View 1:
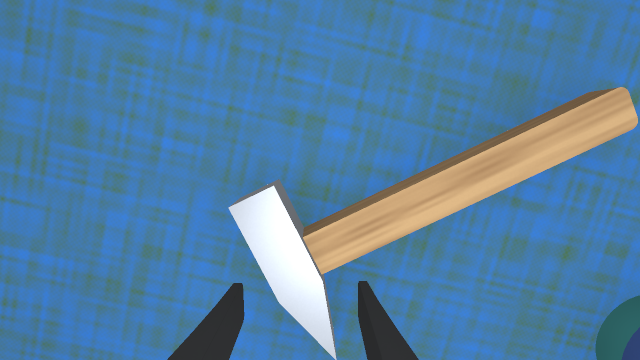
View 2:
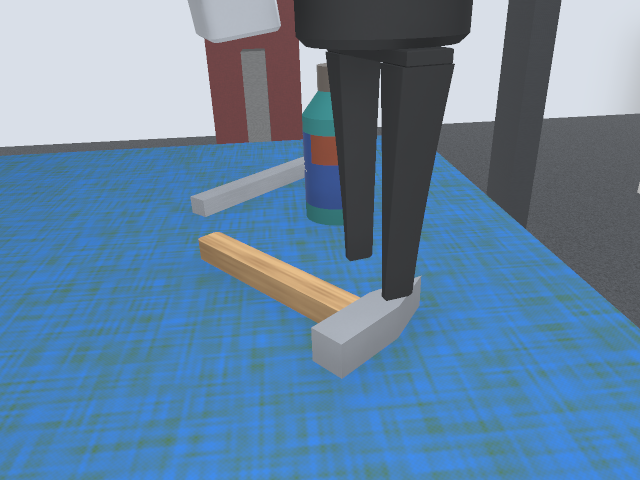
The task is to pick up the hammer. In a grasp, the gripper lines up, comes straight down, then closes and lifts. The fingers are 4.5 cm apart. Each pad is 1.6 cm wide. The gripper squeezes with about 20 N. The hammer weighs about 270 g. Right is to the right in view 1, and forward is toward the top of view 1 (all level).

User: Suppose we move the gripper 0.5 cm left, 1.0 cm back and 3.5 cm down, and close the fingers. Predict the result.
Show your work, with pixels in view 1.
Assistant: Open fingertips: (248, 284) and (338, 283)
Their height above the table: 0.2 cm
Way in: clear.
The fingers overlap it by 2.0 cm from their tips.
Width at the pads: 2.3 cm
Once gripped, the pads press on it about 10° from head-on.
Weight: about 270 g
Center of mass: (307, 248), 2.2 cm horizontally from the middle of where it's gripped
The pads can hold that.
Answer: It's held firmly, and lifts cleanly.

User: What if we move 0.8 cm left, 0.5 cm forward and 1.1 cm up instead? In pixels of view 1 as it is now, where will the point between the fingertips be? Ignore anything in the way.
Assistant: (278, 302)

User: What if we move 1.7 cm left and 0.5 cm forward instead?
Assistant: (257, 287)

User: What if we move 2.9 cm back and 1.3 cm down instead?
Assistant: (302, 346)

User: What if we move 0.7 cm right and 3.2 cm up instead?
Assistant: (319, 349)
